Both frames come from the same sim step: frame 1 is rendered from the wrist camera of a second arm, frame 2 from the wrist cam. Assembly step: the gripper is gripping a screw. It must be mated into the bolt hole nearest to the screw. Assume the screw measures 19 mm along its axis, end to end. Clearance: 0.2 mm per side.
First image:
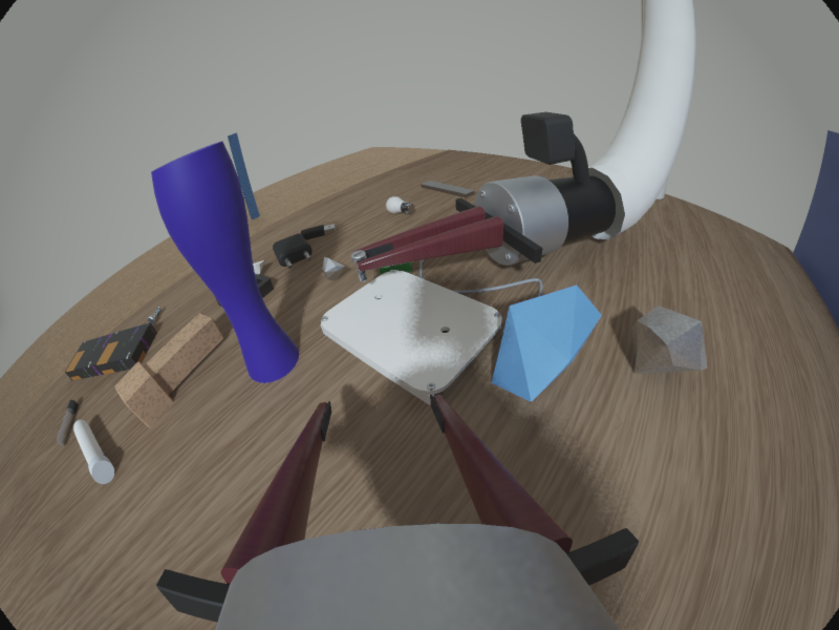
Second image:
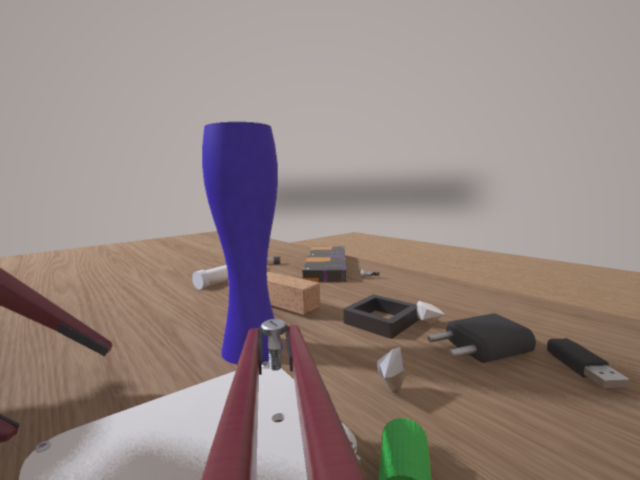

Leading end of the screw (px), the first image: [363, 279]
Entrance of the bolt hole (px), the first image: [378, 297]
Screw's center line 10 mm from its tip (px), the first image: [360, 266]
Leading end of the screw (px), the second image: [275, 368]
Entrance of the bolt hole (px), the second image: [278, 417]
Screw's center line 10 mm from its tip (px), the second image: [274, 345]
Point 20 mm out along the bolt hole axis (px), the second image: [275, 371]
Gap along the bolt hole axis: 1.69 cm
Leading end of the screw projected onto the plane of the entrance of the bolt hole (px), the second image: [277, 405]
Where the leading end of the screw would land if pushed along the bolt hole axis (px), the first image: [368, 300]

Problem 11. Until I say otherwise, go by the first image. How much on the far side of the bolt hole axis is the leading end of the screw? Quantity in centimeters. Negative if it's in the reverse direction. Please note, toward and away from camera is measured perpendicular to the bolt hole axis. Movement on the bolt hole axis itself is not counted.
-0.12
